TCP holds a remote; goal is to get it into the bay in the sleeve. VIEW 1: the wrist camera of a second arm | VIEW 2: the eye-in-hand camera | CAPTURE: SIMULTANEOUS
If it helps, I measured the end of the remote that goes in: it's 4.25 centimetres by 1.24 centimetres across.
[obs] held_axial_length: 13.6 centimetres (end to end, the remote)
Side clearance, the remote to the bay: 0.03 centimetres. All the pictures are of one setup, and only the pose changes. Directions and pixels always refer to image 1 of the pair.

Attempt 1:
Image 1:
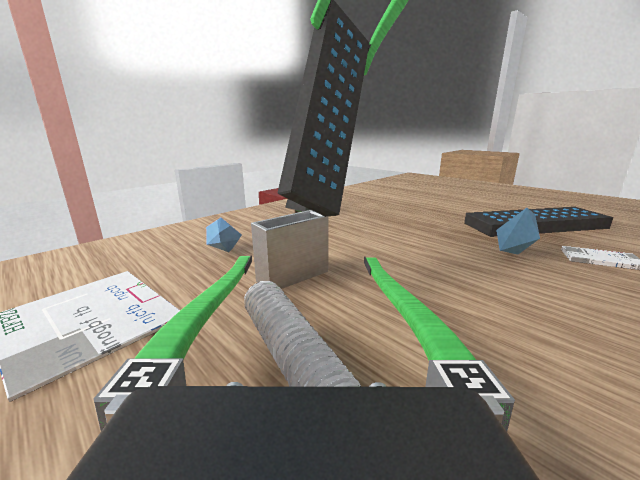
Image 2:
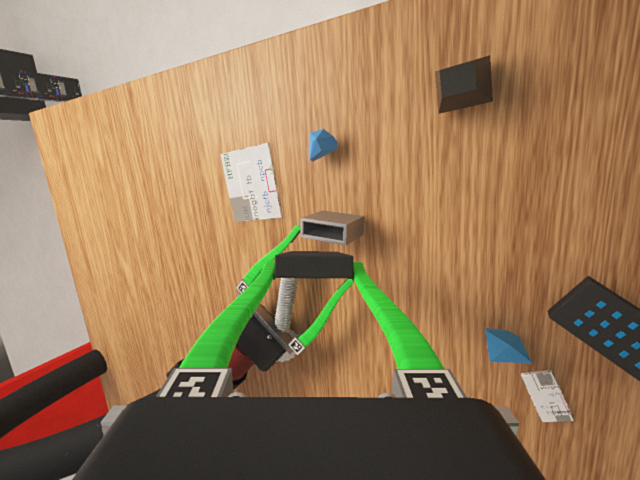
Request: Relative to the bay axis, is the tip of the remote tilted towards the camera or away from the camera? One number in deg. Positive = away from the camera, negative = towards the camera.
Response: -32
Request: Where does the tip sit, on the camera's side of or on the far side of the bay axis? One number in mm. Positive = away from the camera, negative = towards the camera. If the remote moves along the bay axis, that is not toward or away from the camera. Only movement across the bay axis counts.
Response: -19
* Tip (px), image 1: [309, 205]

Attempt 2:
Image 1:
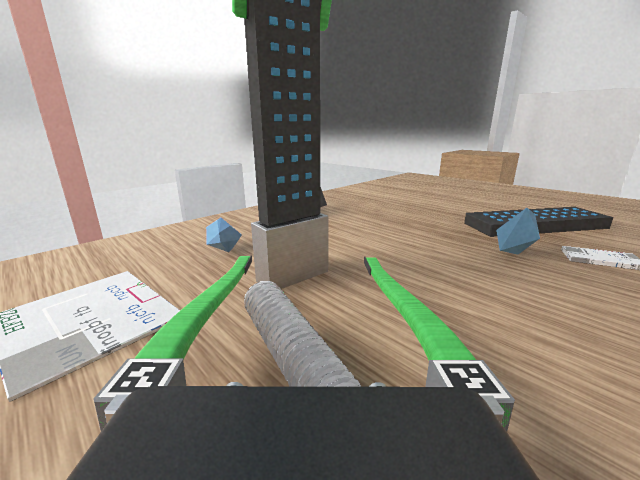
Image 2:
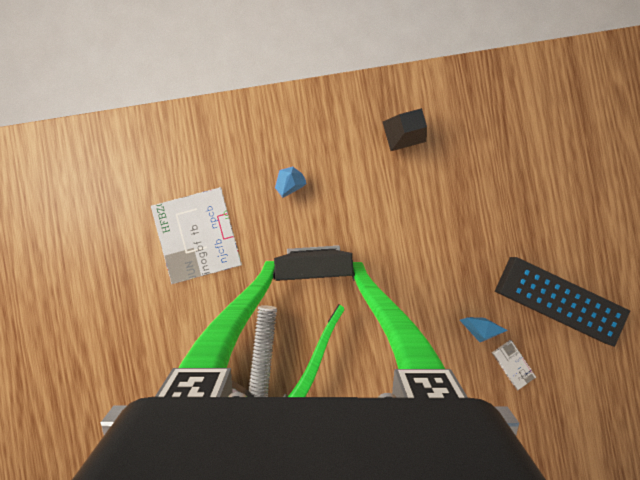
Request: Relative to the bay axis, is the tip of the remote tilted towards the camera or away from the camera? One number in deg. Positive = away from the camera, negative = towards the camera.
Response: 0
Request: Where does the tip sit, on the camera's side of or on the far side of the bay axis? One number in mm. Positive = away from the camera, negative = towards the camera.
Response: 0
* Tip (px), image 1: [290, 218]

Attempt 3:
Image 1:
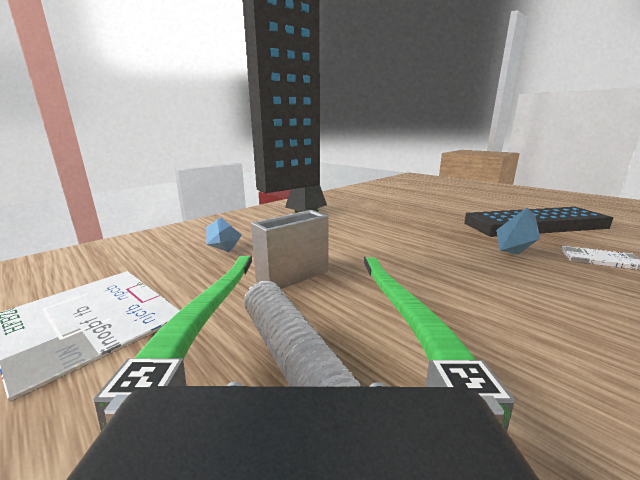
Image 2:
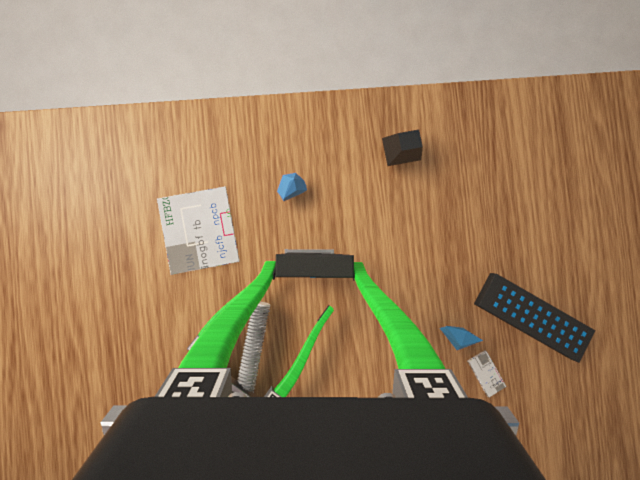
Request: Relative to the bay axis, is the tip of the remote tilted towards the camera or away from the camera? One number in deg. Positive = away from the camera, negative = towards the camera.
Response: 0
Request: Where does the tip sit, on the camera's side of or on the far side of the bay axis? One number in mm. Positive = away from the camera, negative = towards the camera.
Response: 0
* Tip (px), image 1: [289, 187]

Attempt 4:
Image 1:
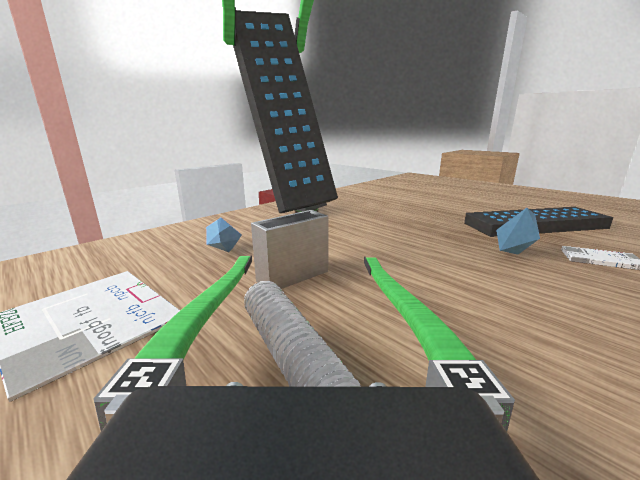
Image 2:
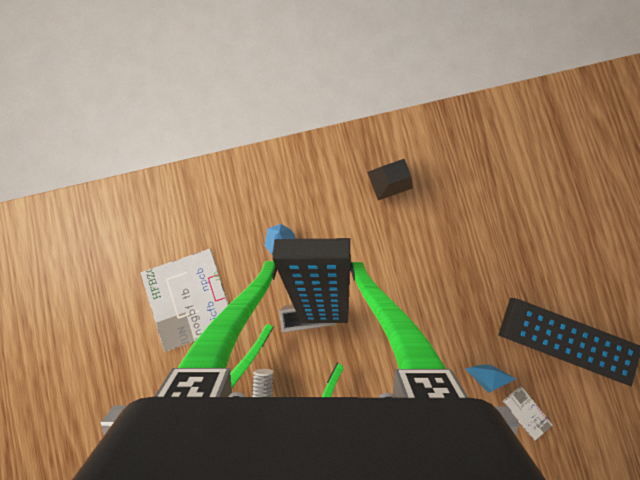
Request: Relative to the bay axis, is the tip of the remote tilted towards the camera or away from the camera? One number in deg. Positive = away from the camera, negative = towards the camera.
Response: -19
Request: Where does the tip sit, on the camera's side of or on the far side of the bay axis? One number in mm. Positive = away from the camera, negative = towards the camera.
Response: 9
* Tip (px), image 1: [309, 206]
